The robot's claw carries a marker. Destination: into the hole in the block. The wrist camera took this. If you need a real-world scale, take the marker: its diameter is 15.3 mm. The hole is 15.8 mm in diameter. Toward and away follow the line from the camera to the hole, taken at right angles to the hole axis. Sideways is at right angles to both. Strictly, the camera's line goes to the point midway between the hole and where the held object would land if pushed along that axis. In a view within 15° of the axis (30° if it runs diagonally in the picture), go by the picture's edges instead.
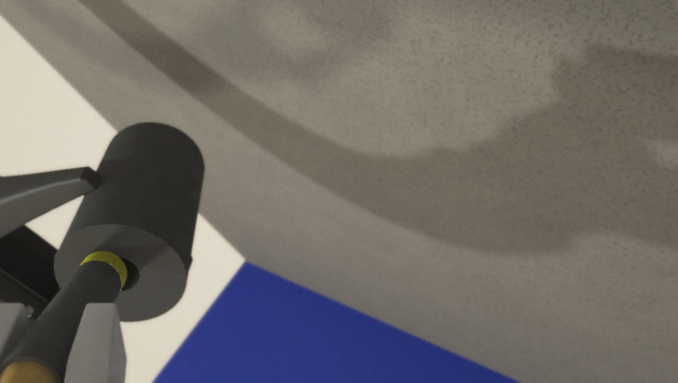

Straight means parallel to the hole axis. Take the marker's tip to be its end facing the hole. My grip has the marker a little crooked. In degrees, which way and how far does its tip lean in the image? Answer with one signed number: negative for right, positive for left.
-6°
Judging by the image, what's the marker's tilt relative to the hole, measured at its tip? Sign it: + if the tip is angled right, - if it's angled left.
6°
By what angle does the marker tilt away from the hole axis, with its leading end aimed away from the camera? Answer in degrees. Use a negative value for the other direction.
19
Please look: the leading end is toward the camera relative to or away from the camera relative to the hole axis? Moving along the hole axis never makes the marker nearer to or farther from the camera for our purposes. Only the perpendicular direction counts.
Toward
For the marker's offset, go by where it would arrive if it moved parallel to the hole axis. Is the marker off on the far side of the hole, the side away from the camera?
No
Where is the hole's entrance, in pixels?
(116, 274)
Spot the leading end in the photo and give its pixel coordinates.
(104, 271)
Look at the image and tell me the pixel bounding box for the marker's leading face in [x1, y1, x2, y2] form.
[84, 252, 124, 290]
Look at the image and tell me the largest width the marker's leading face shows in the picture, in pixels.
41 px
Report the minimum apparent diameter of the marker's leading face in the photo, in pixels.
37 px
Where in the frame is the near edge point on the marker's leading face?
(111, 254)
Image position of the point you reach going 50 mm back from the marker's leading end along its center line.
(48, 357)
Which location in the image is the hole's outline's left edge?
(93, 267)
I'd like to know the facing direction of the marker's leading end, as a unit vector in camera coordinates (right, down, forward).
[0.00, -0.18, 0.98]
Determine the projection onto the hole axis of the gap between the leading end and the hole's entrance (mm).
3 mm
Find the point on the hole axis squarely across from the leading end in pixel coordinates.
(114, 280)
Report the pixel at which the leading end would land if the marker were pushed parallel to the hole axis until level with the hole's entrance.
(106, 265)
